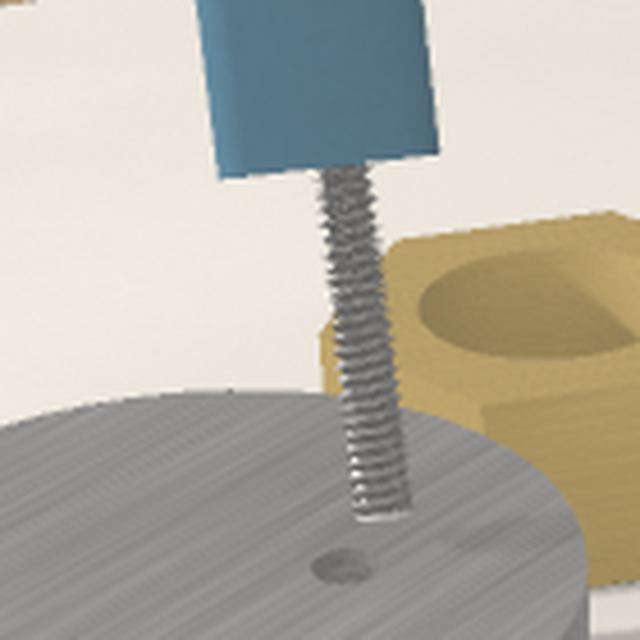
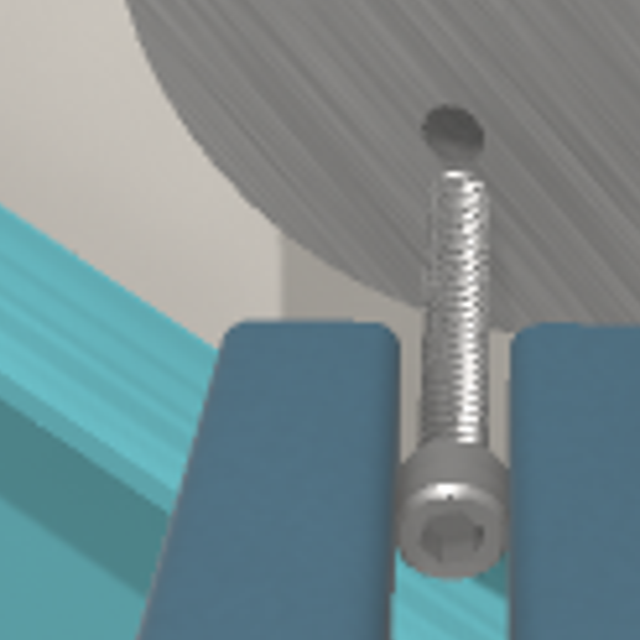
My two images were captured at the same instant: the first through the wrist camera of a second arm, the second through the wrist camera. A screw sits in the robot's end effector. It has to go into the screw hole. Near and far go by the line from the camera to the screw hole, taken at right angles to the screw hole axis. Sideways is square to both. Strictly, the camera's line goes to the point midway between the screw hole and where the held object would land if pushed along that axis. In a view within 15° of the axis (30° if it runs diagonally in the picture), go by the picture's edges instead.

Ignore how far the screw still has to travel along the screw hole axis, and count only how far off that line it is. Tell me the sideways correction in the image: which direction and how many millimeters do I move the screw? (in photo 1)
Left, 3 mm
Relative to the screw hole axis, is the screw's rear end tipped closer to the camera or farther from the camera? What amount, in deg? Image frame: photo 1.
Farther, 20°
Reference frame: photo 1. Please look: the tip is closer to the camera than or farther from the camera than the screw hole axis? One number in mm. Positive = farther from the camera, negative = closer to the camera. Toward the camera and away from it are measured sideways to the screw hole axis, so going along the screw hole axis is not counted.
1
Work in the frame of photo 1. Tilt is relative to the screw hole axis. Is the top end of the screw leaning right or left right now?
Left
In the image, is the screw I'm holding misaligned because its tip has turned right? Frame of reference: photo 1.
Yes
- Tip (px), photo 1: (384, 517)
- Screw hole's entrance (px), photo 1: (346, 566)
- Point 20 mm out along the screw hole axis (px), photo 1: (322, 268)
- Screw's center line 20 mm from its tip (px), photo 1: (346, 193)
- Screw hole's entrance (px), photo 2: (453, 134)
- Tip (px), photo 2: (458, 194)
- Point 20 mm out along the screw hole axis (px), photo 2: (329, 330)
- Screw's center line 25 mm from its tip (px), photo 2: (452, 470)
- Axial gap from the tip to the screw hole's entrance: 2 mm
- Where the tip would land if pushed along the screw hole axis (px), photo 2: (471, 172)
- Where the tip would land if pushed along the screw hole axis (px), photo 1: (387, 551)
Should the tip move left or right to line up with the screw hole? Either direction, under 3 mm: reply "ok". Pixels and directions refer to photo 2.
ok
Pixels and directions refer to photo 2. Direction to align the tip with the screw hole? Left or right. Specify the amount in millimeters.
Left, 2 mm
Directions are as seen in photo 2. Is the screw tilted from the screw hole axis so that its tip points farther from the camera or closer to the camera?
Farther
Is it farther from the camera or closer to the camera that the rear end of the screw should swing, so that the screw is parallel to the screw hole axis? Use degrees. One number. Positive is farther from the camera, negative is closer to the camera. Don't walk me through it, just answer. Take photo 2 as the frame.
11
